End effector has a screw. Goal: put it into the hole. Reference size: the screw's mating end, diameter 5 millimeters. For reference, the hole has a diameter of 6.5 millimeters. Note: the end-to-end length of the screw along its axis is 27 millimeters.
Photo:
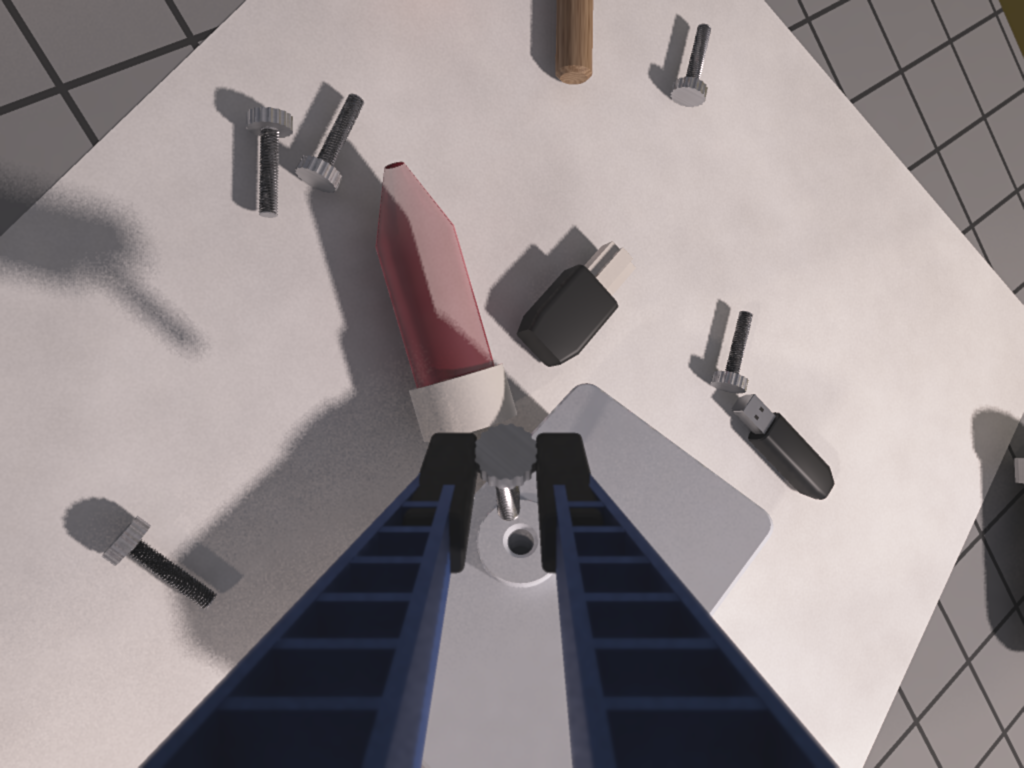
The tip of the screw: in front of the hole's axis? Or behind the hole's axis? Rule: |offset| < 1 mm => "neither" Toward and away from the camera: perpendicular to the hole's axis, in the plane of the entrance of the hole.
neither
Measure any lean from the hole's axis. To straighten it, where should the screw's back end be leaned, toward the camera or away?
It should be leaned toward the camera.
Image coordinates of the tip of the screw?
[508, 511]
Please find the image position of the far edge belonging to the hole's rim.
[520, 527]
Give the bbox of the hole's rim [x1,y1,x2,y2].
[507, 527, 534, 553]
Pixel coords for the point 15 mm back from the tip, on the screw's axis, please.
[507, 480]
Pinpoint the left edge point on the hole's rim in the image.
[507, 540]
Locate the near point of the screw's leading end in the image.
[508, 521]
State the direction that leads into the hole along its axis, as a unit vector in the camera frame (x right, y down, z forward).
[0.00, 0.46, 0.89]
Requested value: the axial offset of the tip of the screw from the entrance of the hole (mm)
24 mm
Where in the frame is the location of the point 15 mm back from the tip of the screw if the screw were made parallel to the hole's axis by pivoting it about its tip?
[508, 487]
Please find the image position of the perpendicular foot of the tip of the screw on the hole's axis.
[521, 509]
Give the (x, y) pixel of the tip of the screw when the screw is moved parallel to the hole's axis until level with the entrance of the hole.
[509, 541]
